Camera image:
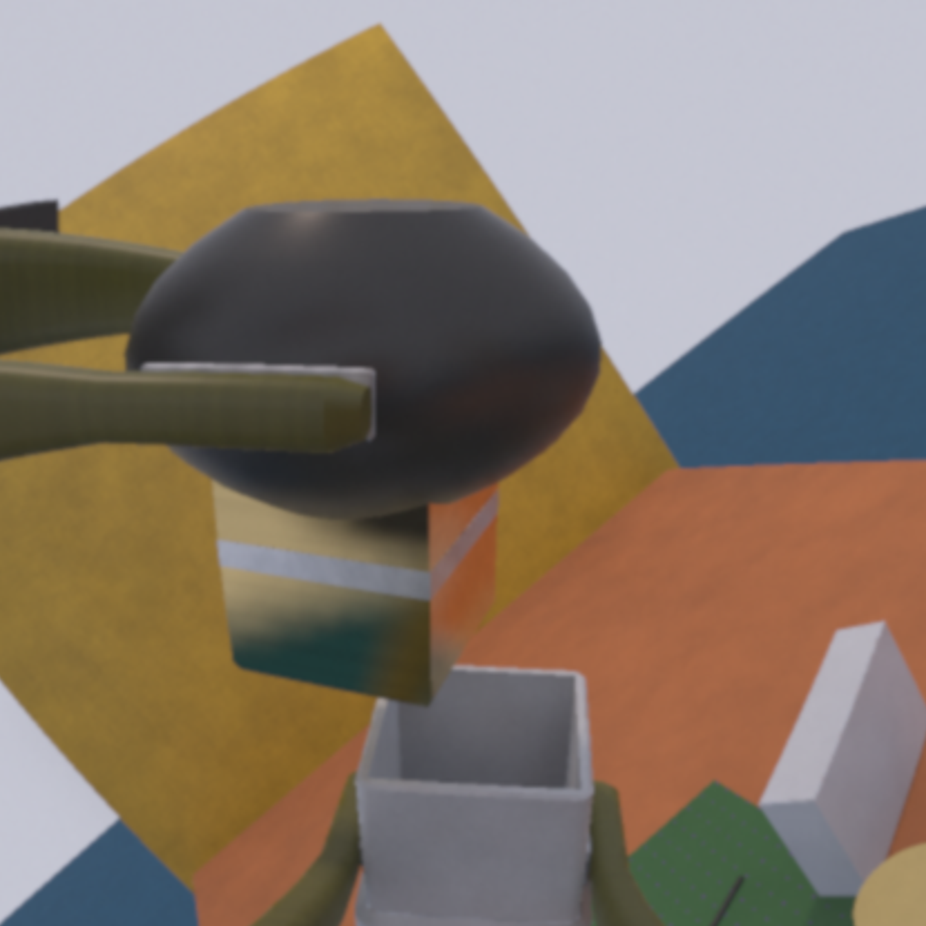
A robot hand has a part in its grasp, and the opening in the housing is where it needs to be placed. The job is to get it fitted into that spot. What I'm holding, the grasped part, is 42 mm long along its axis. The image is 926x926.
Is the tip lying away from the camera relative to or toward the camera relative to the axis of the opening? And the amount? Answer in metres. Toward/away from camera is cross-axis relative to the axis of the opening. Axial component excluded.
0.000 m
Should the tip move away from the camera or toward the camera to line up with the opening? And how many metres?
0.000 m
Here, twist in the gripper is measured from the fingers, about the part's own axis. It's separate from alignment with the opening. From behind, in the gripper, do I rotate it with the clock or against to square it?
against
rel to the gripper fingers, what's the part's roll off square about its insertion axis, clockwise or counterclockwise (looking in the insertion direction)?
clockwise
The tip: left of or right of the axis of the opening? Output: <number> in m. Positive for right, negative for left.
-0.011
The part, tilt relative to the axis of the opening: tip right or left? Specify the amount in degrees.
Right, 0.3°
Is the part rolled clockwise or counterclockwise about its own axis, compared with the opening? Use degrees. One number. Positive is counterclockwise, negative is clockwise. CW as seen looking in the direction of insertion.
-13.1
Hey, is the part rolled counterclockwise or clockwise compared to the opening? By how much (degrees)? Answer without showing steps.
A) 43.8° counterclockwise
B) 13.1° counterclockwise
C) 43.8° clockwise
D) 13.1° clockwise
D
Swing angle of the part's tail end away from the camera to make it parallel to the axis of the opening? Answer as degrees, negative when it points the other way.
0.0
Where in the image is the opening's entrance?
(480, 722)
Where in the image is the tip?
(370, 638)
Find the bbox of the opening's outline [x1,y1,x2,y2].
[367, 666, 581, 789]
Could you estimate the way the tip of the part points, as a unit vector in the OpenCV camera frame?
[-0.05, 0.90, 0.43]
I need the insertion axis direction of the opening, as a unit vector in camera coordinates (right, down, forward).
[-0.06, 0.90, 0.43]
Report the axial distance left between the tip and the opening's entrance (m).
0.011 m
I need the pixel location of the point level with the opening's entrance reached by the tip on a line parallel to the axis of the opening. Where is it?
(374, 726)
